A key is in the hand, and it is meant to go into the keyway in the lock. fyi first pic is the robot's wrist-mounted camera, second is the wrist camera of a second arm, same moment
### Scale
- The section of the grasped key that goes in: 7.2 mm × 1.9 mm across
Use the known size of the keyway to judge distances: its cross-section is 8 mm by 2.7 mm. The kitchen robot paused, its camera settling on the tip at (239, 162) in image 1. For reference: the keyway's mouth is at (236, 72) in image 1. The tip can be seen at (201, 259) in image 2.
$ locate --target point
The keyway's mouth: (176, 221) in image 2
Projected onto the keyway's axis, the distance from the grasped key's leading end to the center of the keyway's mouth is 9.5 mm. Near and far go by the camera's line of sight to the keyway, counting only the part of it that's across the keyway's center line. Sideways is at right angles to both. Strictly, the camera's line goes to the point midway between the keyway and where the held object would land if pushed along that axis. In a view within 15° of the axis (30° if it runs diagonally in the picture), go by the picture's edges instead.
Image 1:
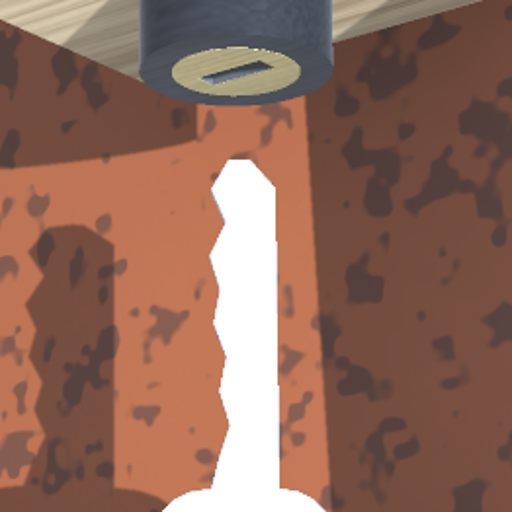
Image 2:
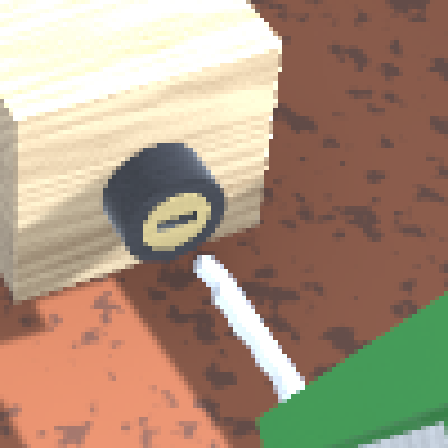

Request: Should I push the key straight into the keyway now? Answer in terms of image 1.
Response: No. Roll the key 36.3° counterclockwise, as seen from its tail end. Then slide it straight in.
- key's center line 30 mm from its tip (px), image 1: (242, 453)
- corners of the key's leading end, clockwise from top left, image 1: (228, 160), (249, 159), (249, 165), (228, 165)
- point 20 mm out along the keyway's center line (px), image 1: (238, 262)
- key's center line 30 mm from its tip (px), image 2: (289, 389)
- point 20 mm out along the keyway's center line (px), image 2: (230, 301)
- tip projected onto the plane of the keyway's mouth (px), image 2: (176, 222)
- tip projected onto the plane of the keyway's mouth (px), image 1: (238, 73)
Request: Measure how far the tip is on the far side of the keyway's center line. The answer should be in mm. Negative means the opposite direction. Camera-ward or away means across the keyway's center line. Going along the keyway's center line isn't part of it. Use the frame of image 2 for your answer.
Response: 0.3
